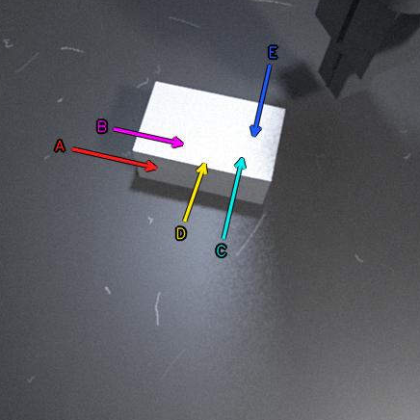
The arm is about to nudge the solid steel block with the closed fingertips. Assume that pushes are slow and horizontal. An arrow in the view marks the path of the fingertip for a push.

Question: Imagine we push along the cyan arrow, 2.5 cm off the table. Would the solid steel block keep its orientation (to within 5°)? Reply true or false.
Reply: false
